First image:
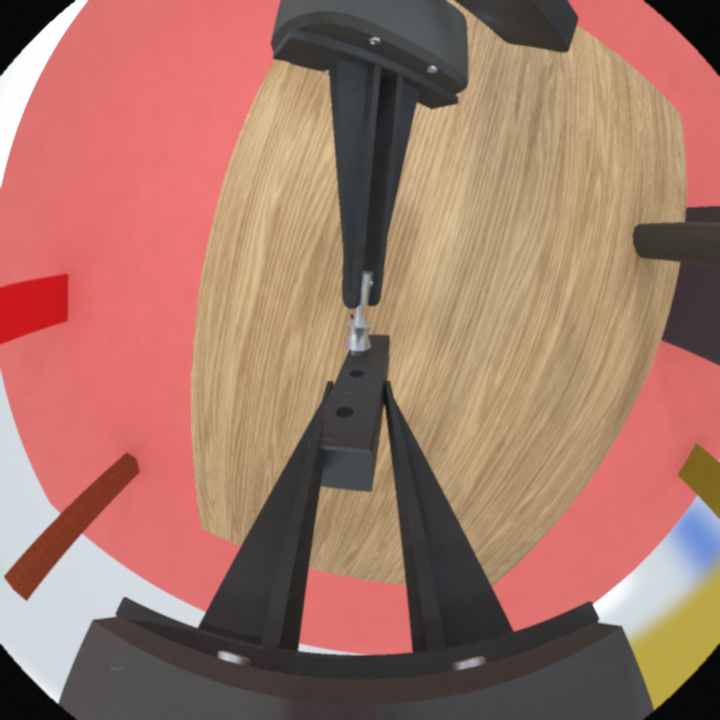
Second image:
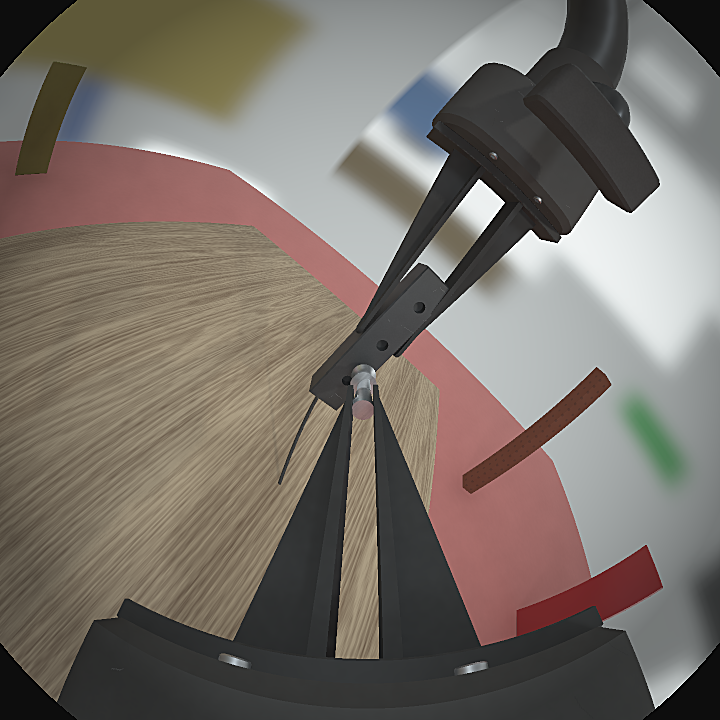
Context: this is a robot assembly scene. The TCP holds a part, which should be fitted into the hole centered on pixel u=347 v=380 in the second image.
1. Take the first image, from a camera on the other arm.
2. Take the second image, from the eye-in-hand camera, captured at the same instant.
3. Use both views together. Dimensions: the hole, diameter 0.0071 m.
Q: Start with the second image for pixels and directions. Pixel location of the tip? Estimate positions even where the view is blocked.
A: (363,372)
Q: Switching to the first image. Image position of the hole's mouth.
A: (365,347)
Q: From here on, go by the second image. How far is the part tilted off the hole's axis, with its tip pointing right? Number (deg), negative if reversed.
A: 3.7
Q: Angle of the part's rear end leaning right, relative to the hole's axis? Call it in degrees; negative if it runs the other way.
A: -3.7
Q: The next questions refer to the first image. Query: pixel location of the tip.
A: (356,353)
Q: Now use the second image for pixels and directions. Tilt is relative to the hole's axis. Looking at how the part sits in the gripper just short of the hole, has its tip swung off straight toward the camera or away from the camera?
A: Its tip has swung 3.7° away from the camera.
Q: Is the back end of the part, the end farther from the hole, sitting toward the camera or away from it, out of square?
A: Toward the camera
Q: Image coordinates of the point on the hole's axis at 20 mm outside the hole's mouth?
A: (348,397)
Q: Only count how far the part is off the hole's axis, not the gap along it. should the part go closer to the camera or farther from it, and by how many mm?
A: farther from the camera, 5.8 mm
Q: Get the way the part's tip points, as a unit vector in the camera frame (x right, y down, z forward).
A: [0.02, -0.35, 0.94]
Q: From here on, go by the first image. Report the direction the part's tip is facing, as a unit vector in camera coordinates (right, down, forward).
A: [-0.07, 0.89, 0.46]
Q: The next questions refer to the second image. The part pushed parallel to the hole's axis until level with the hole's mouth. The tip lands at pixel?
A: (363,371)
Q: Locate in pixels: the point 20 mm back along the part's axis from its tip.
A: (363,386)
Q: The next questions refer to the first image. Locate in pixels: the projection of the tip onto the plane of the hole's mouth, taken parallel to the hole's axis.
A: (356,355)
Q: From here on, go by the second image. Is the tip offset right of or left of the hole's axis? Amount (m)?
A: Right, 0.0103 m
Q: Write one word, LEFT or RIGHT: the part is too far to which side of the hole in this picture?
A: RIGHT
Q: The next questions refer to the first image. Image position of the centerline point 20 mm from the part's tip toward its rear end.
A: (359,319)
